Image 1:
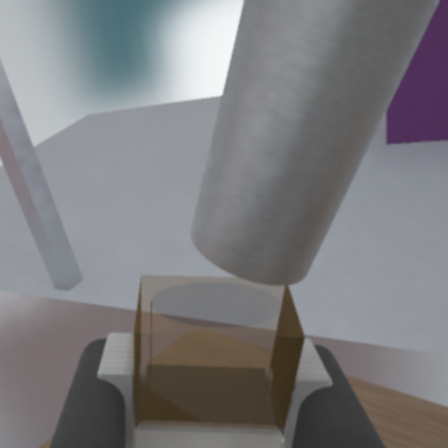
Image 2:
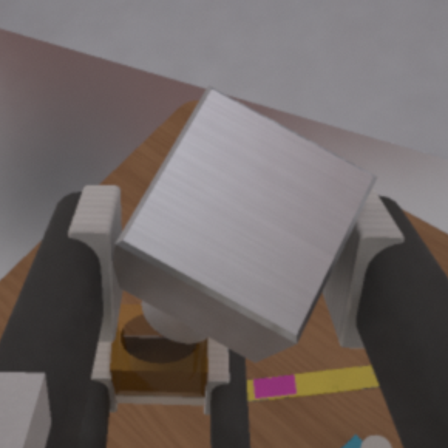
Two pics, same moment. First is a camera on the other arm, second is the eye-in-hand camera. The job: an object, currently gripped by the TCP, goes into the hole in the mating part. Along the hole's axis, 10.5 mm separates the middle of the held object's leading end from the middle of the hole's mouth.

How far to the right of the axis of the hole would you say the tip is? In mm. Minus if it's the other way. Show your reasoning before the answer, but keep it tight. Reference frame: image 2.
Tip at x=177, y=313, hole at x=159, y=337
Gap along the axis ≈ 10.5 mm
Pushed straight in, it lands at x=177, y=327
Its miss has a component of 17.7 px right
Scale that way ≈ 2.85 px/mm
Offset = 17.7 / 2.85 = 6.2 mm
Answer: 6.2

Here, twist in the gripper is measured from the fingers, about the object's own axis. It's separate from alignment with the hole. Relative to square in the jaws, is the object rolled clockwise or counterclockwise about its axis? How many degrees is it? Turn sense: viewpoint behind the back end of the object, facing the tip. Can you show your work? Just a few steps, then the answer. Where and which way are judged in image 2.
Across its tip, its midline runs from x=144, y=295 to x=211, y=332
Square in the fingers, that would run from x=139, y=311 to x=215, y=315
So it's rolled about 27° clockwise
Answer: Clockwise, 27°

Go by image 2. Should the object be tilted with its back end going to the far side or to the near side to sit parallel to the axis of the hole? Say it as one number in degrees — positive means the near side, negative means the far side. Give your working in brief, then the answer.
Tip at x=177, y=313
50 mm back along its center line: x=203, y=277
If it were straight, that would be at x=179, y=227
The difference has a component of 45.1 px to the near side
At about 3.17 px/mm, that's 45.1 / 3.17 = 14.2 mm
Its back end leans asin(14.2 / 50) = 16° that way, so its tip points to the far side
Answer: -16

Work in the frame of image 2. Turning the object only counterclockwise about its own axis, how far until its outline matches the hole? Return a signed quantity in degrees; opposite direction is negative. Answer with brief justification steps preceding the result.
Across its tip, its midline runs from x=144, y=295 to x=211, y=332
Matched to the hole, that would run from x=139, y=311 to x=215, y=316
So it's rolled about 26° clockwise
Answer: 26

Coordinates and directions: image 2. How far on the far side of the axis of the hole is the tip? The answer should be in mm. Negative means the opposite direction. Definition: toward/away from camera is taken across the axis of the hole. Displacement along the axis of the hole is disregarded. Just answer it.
3.7

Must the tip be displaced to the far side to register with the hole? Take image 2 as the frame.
No

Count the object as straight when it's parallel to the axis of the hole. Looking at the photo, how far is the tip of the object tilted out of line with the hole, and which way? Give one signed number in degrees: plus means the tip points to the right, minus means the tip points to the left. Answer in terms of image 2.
-7°

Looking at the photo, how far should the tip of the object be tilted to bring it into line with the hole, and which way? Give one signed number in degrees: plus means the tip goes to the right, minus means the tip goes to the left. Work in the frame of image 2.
7°

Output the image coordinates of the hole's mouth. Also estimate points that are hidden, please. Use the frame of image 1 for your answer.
x=215, y=303

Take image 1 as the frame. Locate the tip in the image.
x=248, y=249

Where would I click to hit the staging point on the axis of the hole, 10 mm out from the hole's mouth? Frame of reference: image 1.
x=220, y=259

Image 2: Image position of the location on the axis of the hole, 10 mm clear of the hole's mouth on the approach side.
x=159, y=324

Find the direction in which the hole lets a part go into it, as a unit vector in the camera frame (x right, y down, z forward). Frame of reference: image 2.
[0.03, 0.49, 0.87]

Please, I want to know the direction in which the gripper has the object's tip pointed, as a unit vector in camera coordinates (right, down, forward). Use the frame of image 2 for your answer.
[-0.10, 0.22, 0.97]

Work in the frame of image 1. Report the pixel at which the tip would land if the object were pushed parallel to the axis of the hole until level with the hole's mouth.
x=242, y=295
